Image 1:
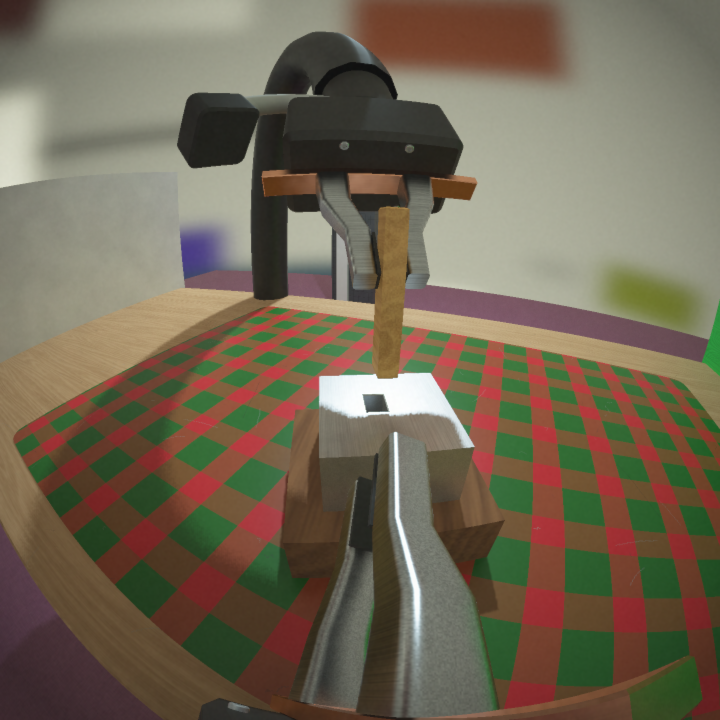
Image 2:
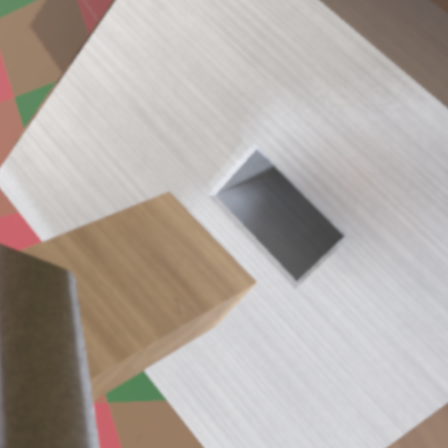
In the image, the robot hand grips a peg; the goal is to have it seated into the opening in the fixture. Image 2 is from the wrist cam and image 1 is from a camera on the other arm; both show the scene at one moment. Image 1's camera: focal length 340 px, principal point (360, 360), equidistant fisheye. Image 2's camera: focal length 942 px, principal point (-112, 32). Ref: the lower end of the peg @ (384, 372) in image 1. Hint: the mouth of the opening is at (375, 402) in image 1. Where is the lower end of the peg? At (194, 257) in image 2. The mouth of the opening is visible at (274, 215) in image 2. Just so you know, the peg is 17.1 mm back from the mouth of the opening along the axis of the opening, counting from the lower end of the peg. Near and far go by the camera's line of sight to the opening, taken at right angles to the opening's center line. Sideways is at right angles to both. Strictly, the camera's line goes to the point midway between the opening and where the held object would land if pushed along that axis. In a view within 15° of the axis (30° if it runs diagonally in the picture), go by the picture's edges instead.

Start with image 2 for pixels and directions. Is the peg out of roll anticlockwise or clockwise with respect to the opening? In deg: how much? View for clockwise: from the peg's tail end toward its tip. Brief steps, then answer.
Across its tip, its midline runs from (156, 216) to (234, 299)
Matched to the opening, that would run from (157, 216) to (233, 300)
So it's rolled about 1° anticlockwise
Answer: Anticlockwise, 1 degree

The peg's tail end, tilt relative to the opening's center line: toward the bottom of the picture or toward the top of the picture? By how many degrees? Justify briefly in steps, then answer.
Tip at (194, 257)
20 mm back along its center line: (105, 301)
If it were straight, that would be at (104, 296)
The difference has a component of 4.6 px toward the bottom of the picture
At about 8.82 px/mm, that's 4.6 / 8.82 = 0.5 mm
Its tail end leans asin(0.5 / 20) = 1° that way, so its tip points toward the top of the picture
Answer: Down, 1 degree

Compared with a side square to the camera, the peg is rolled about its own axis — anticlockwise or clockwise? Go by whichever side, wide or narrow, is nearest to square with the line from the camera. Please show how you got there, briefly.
Across its tip, its midline runs from (156, 216) to (234, 299)
Square to the camera, that would run from (166, 208) to (223, 307)
So it's rolled about 17° anticlockwise
Answer: Anticlockwise

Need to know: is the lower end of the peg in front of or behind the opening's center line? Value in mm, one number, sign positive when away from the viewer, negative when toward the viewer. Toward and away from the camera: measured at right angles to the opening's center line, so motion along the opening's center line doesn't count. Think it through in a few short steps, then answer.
Image 2: tip at (194, 257), opening at (274, 215)
Image 1: tip at (384, 372), opening at (375, 402)
Let g be the gap along the axis, d the offset away from image 2's camera, and s the offset downward in image 2
s ≈ 0.8 mm
In image 2 it looks 11.7 mm out along the axis: 0.51 g + 0.86 d = 11.7
In image 1 it looks 14.7 mm out along the axis: 0.85 g - 0.08 d + 0.52 s = 14.7
Solving: g = 17.1 mm, d = 3.4 mm
Answer: 3.4
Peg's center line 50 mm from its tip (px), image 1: (390, 266)
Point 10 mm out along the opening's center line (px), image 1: (376, 385)
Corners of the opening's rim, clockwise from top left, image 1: (363, 394), (383, 393), (388, 411), (367, 412)
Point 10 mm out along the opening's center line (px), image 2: (239, 230)
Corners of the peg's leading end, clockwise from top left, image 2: (172, 196), (253, 280), (216, 318), (141, 236)
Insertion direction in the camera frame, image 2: [0.75, -0.08, 0.65]
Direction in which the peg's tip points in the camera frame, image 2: [0.75, -0.11, 0.66]
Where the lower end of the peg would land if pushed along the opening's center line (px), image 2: (257, 229)
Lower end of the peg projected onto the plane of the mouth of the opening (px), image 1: (382, 402)

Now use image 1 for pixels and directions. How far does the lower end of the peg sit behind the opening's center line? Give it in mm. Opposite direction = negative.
0.3

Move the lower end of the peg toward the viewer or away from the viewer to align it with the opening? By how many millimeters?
Toward, 0.3 mm
